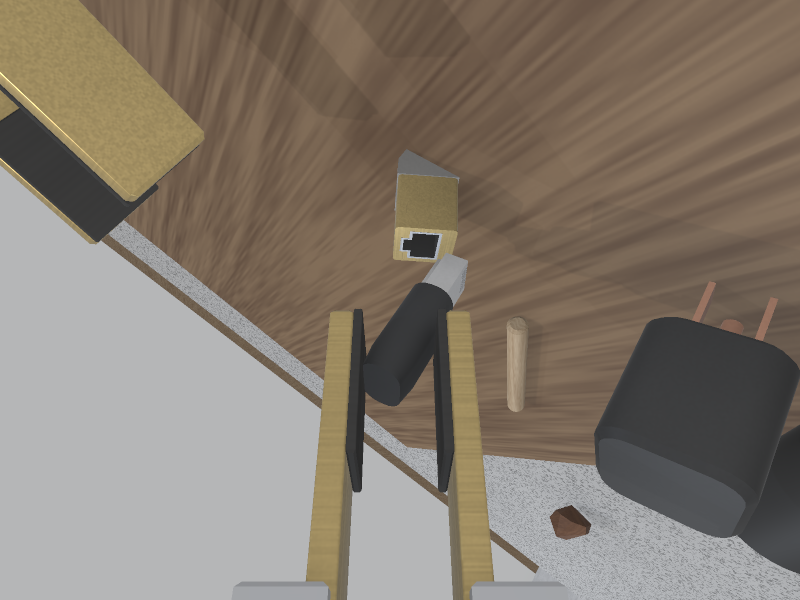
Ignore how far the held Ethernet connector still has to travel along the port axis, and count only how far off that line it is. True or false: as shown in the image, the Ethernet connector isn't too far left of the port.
True
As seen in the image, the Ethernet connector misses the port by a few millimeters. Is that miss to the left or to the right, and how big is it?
To the right, 8.9 mm
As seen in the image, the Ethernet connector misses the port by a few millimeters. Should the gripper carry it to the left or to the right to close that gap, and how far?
To the left, 8.9 mm
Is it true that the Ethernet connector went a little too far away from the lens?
Yes
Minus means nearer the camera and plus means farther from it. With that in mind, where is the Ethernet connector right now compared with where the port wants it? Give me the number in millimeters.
+8.4 mm
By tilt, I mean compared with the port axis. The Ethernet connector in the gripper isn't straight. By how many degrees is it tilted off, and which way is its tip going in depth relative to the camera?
17°, tip away from the camera
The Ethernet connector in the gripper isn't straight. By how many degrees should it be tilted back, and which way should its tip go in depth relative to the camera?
17°, tip toward the camera
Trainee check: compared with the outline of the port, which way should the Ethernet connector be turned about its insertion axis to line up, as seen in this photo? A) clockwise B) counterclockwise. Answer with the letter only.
A
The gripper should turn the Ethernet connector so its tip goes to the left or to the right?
So the tip goes to the left.
